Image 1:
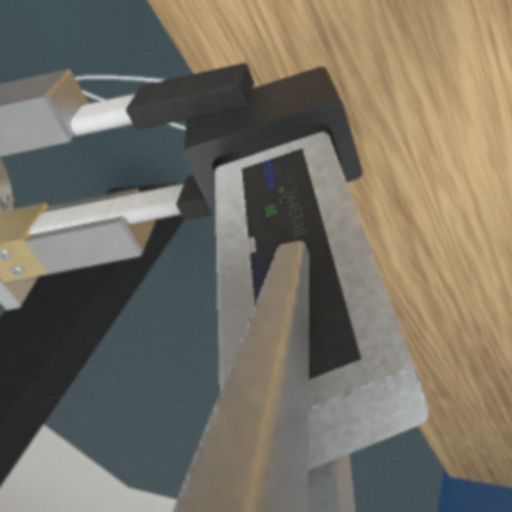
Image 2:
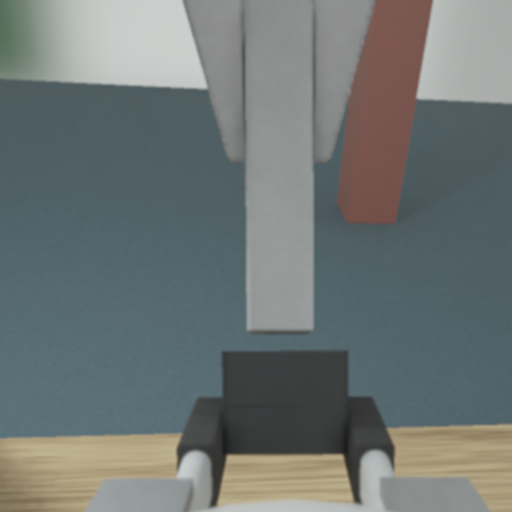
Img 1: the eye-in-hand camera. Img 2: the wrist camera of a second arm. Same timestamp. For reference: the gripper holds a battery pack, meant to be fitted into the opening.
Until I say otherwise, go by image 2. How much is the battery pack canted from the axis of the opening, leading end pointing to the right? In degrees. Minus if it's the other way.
0

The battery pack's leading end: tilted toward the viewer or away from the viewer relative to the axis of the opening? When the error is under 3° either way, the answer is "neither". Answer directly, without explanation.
neither

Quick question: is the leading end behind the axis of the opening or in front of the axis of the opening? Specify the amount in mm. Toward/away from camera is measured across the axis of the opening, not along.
0.0 mm

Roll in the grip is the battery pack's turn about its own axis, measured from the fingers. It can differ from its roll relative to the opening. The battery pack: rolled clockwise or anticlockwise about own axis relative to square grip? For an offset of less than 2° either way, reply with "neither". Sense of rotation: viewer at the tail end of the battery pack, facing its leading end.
neither

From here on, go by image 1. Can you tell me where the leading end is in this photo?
(279, 170)

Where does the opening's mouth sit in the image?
(278, 164)

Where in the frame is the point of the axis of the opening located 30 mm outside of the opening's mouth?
(291, 231)

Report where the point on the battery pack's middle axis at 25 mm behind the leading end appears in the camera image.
(290, 227)

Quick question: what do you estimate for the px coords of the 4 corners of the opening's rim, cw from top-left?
(208, 159), (327, 119), (343, 168), (230, 207)

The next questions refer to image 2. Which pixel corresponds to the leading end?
(280, 332)

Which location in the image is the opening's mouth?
(284, 350)

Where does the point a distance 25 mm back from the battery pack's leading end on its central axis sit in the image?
(280, 236)

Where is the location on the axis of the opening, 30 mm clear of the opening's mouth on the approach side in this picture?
(284, 235)

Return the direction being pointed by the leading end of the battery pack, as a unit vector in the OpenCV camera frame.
[0.01, 1.00, 0.04]

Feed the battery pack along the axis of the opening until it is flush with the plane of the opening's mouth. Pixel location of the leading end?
(280, 350)

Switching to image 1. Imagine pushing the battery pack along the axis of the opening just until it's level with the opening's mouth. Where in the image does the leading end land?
(277, 161)

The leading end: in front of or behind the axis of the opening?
In front

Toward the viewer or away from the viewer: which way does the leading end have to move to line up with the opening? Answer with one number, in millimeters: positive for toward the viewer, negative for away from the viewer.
-1.0
